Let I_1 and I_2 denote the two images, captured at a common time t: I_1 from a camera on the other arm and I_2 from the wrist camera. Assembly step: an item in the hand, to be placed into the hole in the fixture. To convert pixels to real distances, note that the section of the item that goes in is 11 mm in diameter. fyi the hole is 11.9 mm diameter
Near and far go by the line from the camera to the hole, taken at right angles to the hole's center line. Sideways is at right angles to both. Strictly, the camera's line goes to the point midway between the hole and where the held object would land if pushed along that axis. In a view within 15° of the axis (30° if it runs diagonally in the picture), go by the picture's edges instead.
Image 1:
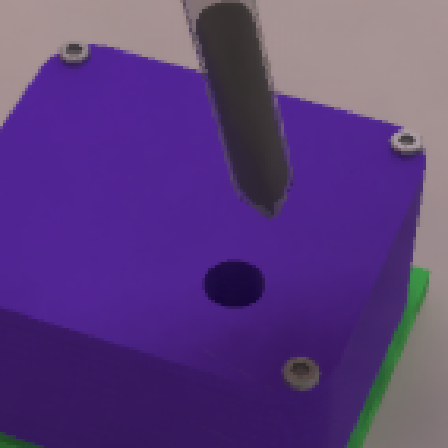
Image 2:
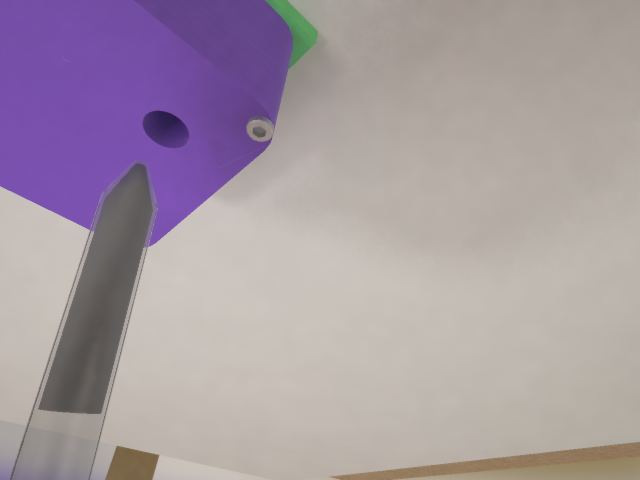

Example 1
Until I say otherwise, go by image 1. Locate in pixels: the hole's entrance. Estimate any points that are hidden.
(234, 283)
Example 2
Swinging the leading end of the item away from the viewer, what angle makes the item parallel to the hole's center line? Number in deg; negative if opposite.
-7
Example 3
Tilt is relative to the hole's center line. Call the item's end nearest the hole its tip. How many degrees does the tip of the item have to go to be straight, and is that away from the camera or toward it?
7°, toward the camera
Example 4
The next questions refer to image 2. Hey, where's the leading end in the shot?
(141, 163)
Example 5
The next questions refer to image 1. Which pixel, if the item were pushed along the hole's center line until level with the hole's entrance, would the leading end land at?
(268, 282)
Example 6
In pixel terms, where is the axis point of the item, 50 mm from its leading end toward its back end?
(224, 26)
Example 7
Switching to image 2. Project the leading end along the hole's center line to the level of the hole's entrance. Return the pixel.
(167, 110)
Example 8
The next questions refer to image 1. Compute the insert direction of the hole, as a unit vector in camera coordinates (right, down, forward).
[0.01, 0.60, 0.80]
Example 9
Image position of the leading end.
(271, 212)
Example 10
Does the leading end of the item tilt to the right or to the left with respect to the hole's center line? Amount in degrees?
Right, 10°
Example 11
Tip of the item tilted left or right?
Right
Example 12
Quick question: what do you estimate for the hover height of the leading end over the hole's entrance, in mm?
19.6 mm
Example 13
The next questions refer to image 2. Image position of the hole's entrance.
(166, 130)
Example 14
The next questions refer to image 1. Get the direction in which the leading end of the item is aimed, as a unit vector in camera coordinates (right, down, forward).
[0.19, 0.50, 0.84]
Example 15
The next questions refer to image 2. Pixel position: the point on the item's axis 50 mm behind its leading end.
(71, 407)
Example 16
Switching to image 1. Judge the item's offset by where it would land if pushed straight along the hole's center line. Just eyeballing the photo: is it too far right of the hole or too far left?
It's too far right.
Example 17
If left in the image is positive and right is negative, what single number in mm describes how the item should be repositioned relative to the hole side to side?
+6.6 mm
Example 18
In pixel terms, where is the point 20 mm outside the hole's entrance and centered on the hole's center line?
(235, 212)
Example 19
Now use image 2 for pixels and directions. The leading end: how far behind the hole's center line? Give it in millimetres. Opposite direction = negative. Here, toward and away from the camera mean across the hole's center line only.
-6.4
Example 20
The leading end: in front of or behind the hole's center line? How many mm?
In front, 6.4 mm
